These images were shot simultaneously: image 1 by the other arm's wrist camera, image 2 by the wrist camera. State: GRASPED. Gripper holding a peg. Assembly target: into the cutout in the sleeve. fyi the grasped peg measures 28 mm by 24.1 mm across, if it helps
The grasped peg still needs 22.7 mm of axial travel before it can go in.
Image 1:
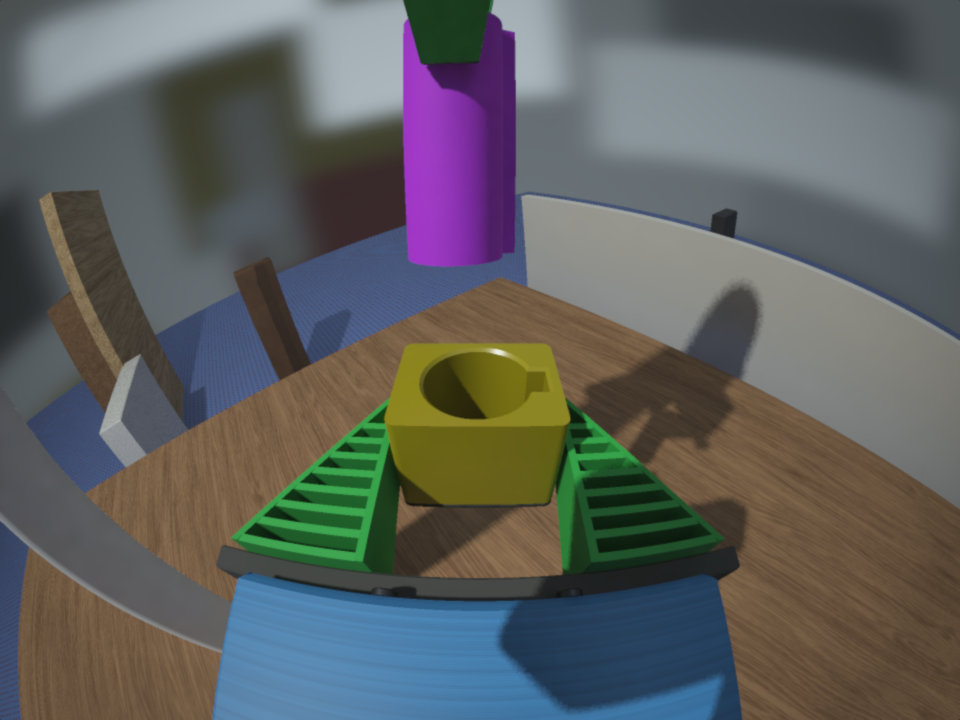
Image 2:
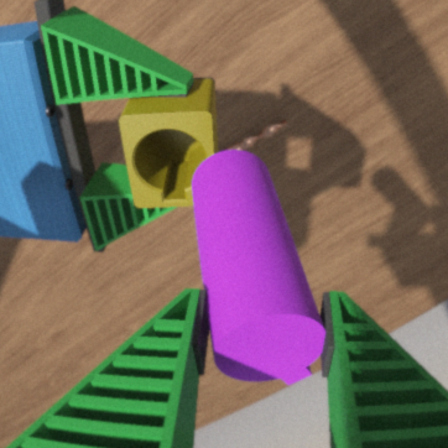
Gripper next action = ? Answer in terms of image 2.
Tilt the peg's back end 7 deg left, pivoting on its tip. Twist it 27 deg clockwise, as seen from its back end. Move the peg 20.8 mm left and 9.3 mm away from the camera. Then guide it straight in.
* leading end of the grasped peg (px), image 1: (455, 256)
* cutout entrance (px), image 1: (477, 379)
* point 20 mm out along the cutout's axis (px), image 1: (477, 302)
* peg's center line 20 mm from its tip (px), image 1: (453, 178)
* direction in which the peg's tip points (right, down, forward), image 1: [0.01, 0.89, 0.46]
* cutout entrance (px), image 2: (169, 162)
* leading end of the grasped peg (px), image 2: (231, 184)
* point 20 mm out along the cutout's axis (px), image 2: (163, 196)
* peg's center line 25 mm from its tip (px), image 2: (243, 237)
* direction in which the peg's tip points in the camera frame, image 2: [-0.21, -0.64, 0.74]
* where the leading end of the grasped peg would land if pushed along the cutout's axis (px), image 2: (231, 146)
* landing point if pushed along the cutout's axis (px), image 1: (457, 331)
